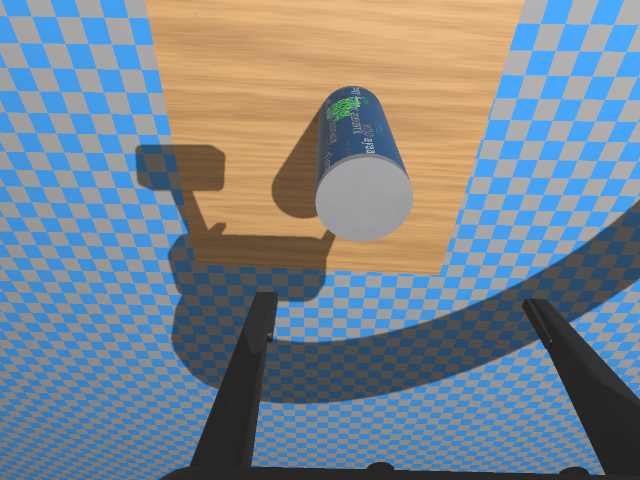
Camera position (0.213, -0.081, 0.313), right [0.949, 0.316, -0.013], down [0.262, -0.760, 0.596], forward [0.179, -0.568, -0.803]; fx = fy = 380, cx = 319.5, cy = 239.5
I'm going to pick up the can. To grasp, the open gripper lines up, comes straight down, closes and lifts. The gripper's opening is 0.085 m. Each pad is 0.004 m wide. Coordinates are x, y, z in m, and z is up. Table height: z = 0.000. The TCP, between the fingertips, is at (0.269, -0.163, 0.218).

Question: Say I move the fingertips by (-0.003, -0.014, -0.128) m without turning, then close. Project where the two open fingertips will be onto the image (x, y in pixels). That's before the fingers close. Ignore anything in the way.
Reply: (288, 165) and (422, 169)

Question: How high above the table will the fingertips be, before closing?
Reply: 0.090 m

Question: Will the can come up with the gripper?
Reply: Yes.
